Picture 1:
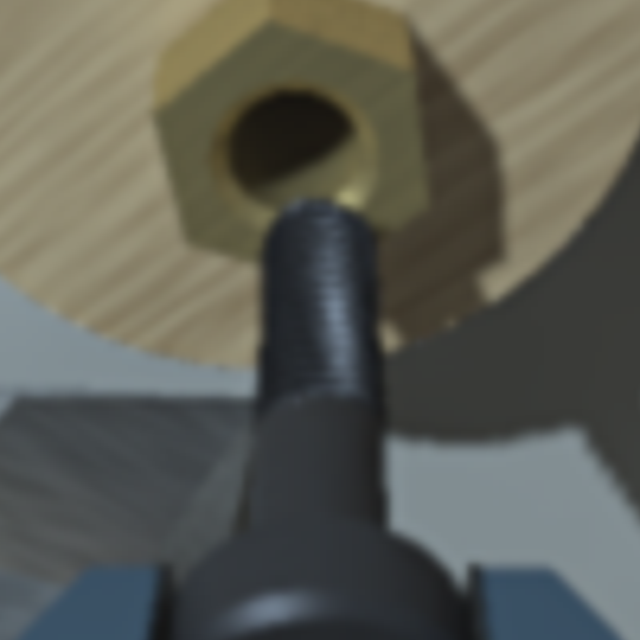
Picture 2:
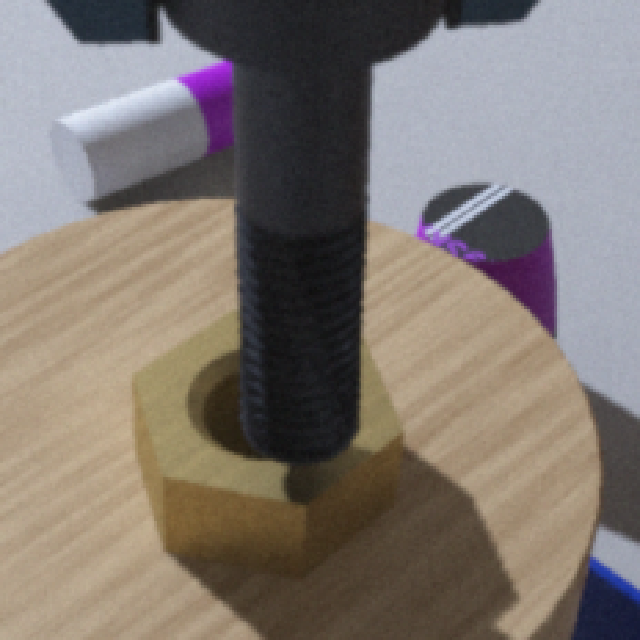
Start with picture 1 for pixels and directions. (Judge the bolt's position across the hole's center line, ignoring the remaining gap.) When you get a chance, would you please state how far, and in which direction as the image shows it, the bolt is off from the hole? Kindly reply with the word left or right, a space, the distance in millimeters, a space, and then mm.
right 2.1 mm
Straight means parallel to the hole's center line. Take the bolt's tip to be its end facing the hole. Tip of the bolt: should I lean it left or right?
Left.
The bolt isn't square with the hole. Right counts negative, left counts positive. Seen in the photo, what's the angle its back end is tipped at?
2°
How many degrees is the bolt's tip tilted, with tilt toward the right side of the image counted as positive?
2°
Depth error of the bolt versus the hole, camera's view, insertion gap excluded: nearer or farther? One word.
farther
